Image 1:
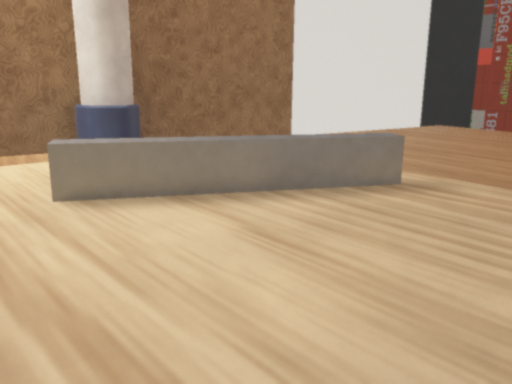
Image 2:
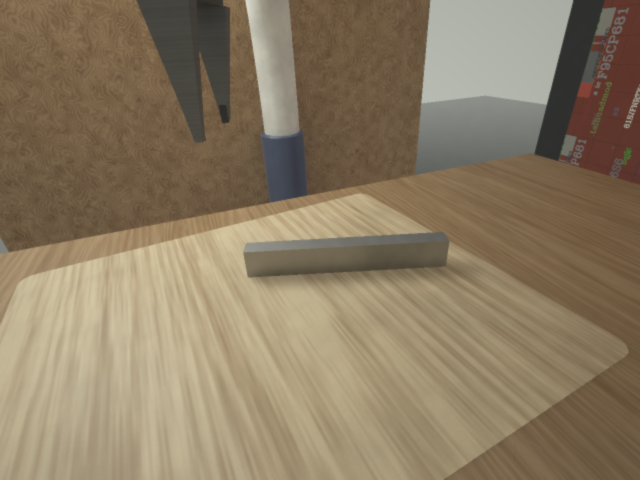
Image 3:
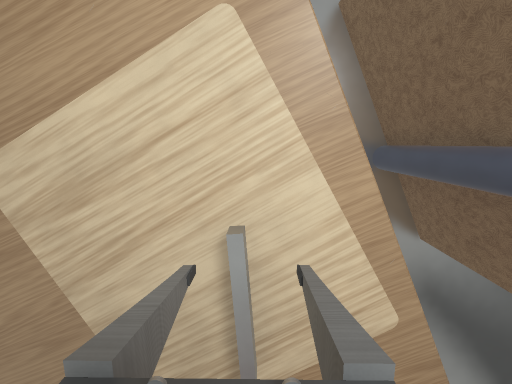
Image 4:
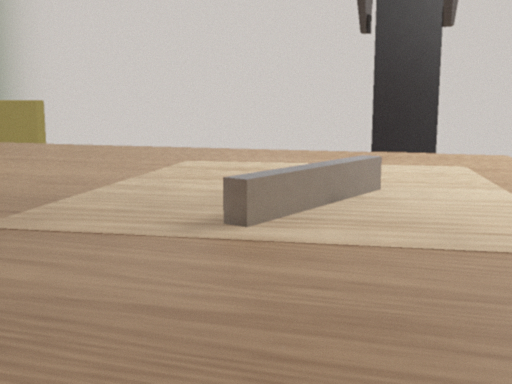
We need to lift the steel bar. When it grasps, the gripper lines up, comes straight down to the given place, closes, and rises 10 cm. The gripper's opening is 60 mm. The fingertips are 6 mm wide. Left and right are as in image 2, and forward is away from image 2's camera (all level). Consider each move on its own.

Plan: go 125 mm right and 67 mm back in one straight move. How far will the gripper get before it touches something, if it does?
All the way

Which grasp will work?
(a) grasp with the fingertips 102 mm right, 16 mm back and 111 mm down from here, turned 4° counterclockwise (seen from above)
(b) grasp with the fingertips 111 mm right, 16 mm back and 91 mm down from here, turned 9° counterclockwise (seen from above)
(a)

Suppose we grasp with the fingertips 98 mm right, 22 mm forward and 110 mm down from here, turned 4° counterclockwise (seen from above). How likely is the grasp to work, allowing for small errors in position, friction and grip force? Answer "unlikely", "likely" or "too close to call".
unlikely

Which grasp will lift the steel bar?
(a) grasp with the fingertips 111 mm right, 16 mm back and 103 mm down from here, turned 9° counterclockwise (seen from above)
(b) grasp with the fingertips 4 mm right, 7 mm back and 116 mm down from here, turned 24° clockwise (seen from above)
(a)

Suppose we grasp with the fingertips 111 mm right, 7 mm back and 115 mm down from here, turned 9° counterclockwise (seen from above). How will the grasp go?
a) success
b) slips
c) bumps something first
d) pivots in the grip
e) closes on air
a

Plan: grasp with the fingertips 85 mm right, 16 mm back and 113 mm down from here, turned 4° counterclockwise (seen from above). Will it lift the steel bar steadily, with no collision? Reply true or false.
true

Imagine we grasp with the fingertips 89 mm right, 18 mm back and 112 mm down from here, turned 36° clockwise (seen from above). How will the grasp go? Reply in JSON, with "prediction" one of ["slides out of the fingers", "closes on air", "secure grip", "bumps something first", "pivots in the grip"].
{"prediction": "pivots in the grip"}
